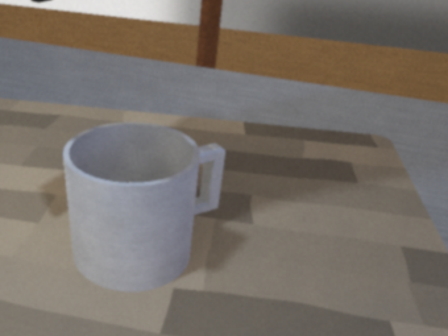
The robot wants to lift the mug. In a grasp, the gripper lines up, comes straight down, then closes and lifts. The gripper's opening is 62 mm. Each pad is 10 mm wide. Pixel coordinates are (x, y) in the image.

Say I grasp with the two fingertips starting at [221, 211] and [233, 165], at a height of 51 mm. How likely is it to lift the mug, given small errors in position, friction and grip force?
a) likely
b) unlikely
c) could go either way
b
